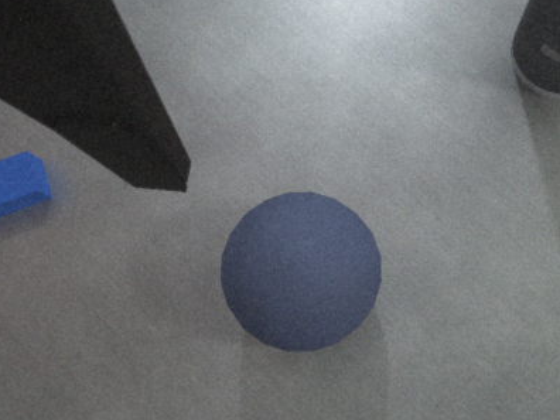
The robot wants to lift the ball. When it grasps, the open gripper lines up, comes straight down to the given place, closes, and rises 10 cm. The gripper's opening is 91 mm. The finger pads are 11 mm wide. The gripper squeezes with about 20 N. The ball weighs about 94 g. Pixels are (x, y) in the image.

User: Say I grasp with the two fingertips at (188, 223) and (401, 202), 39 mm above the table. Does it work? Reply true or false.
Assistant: false
